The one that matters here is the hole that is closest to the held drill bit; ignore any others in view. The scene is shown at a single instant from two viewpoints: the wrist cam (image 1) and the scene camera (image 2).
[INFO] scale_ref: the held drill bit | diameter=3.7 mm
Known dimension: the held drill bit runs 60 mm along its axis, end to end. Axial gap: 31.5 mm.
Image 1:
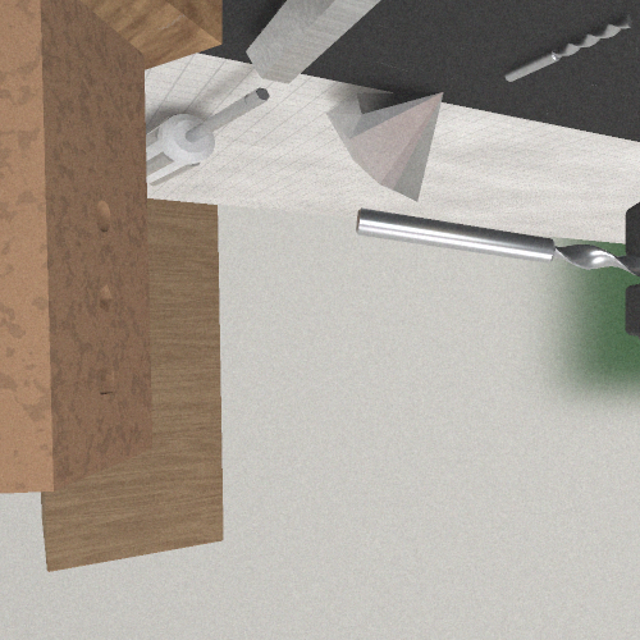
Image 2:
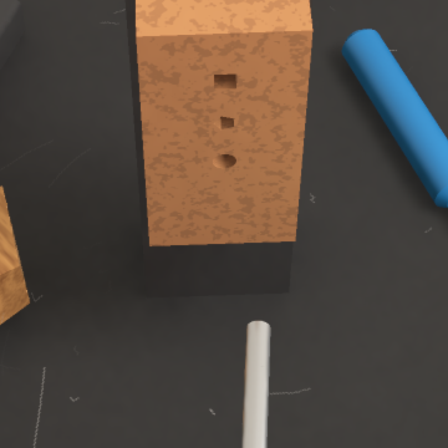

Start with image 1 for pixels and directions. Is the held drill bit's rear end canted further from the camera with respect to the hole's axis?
yes
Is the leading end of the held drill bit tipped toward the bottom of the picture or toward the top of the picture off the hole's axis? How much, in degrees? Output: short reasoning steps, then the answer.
Leading end at (357, 221)
30 mm back along its center line: (572, 254)
If it were straight, that would be at (578, 228)
The difference has a component of 26.6 px toward the bottom of the picture
At about 6.94 px/mm, that's 26.6 / 6.94 = 3.8 mm
Its rear end leans asin(3.8 / 30) = 7° that way, so its leading end points toward the top of the picture
=> 7° up
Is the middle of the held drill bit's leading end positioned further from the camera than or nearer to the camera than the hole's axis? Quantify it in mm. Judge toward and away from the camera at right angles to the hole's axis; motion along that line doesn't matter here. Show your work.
Image 1: leading end at (357, 221), hole at (103, 216)
Image 2: leading end at (258, 325), hole at (224, 161)
Let g be the gap along the axis, d the offset away from image 1's camera, and s the offset downward in image 1
s ≈ -0.4 mm
In image 1 it looks 27.6 mm out along the axis: 0.92 g + 0.39 d = 27.6
In image 2 it looks 3.7 mm across the axis (right is positive): -1.0 d - 0.08 s = 3.7
Solving: g = 31.6 mm, d = -3.7 mm
=> 3.7 mm nearer
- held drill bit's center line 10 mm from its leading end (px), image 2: (256, 380)
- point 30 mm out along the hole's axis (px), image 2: (234, 318)
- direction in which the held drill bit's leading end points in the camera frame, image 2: [0.08, -0.69, 0.72]
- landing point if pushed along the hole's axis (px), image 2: (246, 160)
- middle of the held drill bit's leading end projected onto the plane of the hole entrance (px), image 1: (88, 212)
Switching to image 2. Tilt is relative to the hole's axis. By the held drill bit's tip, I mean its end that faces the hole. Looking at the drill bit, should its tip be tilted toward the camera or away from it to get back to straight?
toward
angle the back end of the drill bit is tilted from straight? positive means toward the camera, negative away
+7°
